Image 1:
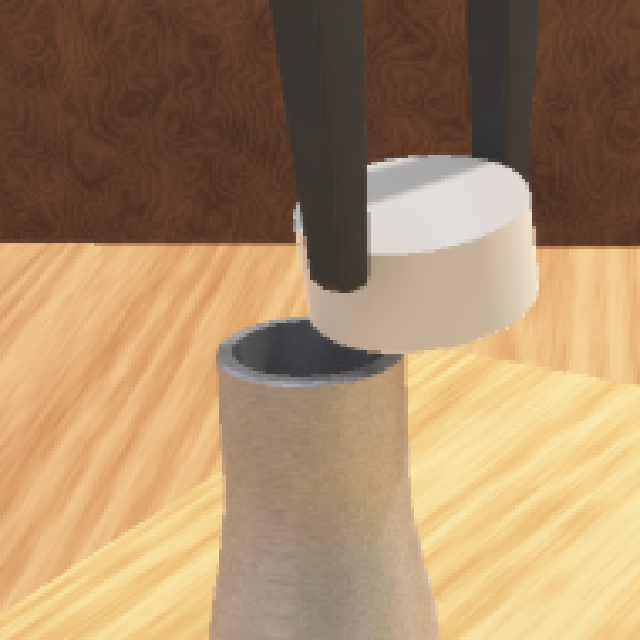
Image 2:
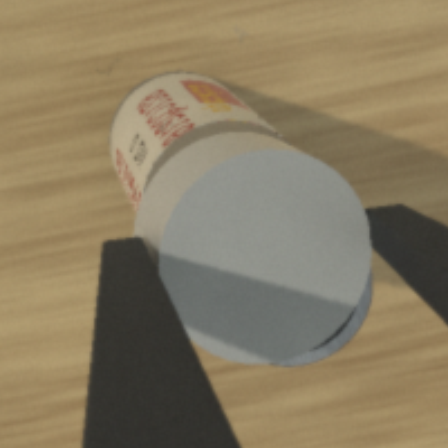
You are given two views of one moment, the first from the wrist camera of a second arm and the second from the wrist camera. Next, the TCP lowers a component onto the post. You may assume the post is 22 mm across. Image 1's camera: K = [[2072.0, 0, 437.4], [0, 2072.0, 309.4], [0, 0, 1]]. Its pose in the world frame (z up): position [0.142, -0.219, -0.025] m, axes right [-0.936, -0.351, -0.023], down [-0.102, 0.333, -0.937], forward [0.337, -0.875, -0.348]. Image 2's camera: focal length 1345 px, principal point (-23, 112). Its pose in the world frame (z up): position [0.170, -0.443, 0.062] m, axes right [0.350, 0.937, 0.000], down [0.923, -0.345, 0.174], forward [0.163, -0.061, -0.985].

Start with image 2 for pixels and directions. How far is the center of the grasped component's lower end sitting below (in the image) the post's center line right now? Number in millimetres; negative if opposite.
-9.4
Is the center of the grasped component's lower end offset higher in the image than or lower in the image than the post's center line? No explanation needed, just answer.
higher
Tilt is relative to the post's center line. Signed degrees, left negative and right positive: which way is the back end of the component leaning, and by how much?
+8°
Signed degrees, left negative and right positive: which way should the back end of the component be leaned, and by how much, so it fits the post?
-8°
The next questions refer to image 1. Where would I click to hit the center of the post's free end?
(310, 347)
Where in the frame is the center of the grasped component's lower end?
(423, 299)
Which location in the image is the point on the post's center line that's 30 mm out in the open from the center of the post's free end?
(298, 95)
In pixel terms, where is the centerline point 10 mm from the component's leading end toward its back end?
(413, 220)
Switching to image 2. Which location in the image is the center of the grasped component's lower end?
(233, 232)
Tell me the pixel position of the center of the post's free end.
(292, 290)
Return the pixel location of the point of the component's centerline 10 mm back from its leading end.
(259, 253)
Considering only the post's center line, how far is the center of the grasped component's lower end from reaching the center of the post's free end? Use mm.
5.3 mm
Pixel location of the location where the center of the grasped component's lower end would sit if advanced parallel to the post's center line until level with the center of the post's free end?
(225, 222)
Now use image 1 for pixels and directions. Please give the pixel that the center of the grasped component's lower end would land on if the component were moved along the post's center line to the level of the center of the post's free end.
(424, 342)
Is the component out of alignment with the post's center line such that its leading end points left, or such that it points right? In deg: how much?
right, 5 degrees
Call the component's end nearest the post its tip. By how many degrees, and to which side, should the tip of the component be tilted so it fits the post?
5° to the left
